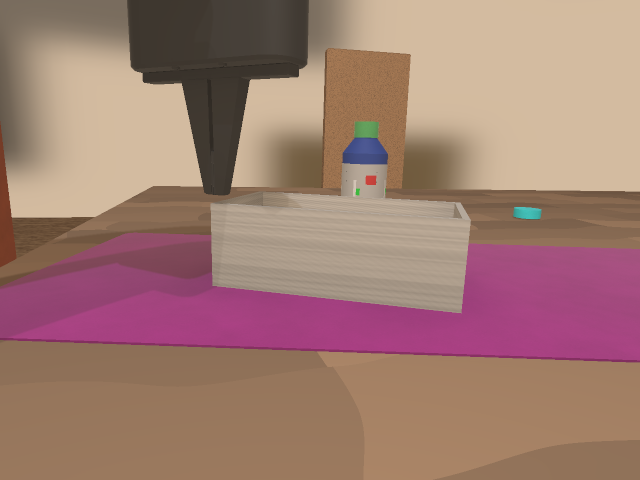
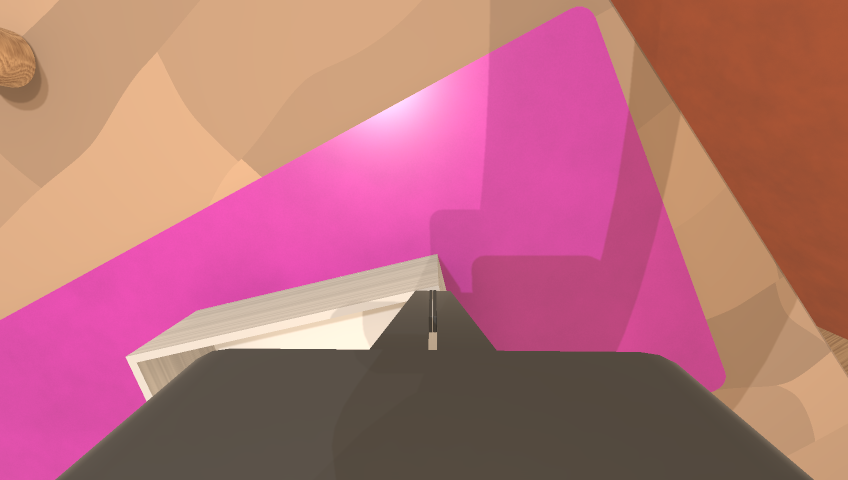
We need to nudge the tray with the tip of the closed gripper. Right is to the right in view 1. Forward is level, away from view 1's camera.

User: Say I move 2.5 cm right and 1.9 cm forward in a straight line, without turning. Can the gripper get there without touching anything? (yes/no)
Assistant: yes
